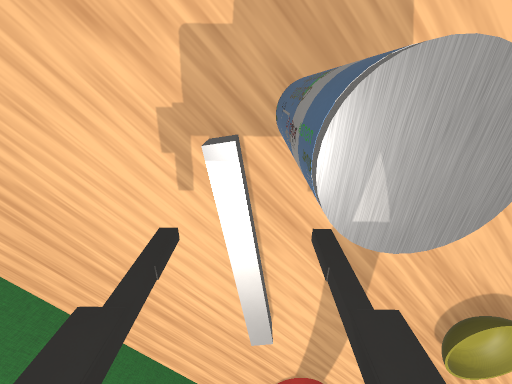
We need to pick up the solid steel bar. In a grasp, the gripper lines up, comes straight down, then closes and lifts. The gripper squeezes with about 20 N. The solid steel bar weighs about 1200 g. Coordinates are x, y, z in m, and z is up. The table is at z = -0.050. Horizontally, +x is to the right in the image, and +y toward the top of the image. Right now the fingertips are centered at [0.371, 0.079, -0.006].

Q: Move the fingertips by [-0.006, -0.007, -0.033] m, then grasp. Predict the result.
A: It swings in the fingers, since they grip too far from its center of mass.

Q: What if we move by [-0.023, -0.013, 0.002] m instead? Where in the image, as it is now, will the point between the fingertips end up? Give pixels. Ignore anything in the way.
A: [216, 249]

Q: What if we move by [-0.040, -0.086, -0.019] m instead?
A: [207, 295]

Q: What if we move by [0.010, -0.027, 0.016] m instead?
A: [257, 276]

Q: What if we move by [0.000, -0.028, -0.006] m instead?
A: [246, 258]
